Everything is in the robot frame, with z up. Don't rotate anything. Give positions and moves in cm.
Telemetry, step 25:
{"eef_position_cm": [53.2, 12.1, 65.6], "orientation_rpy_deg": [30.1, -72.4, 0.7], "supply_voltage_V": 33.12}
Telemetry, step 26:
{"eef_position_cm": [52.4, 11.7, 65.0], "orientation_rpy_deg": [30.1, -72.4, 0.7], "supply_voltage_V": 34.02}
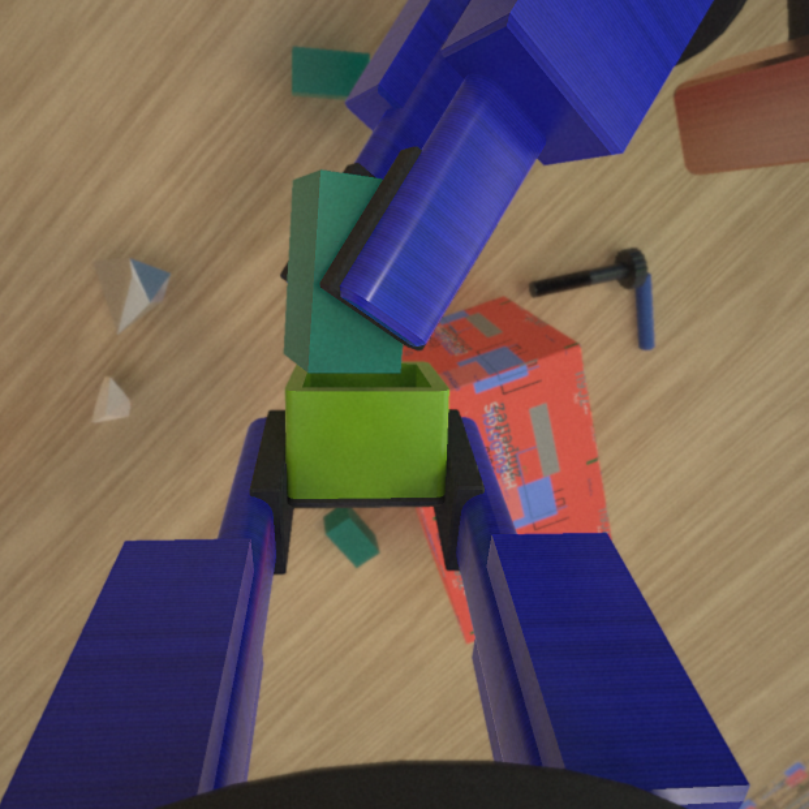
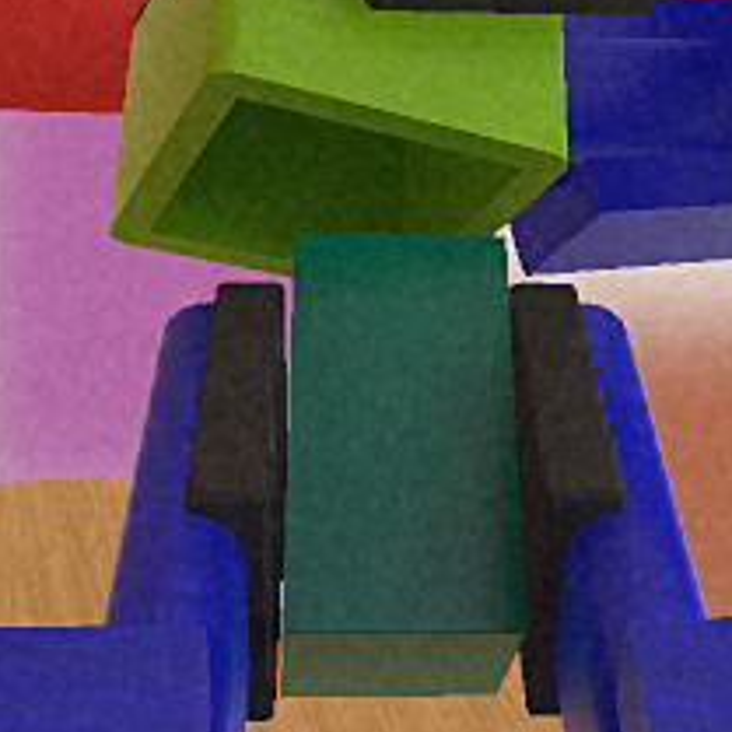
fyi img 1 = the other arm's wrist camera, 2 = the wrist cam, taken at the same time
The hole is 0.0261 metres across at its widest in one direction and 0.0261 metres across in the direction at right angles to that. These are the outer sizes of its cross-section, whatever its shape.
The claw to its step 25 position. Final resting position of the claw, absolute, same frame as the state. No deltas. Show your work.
Now at [52.4, 11.7, 65.0]
Move by [0.8, 0.4, 0.6]
x: 52.4 + 0.8 = 53.2
y: 11.7 + 0.4 = 12.1
z: 65.0 + 0.6 = 65.6
Final answer: [53.2, 12.1, 65.6]
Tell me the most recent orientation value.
[30.1, -72.4, 0.7]
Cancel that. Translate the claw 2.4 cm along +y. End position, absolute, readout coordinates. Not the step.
[52.4, 14.1, 65.0]
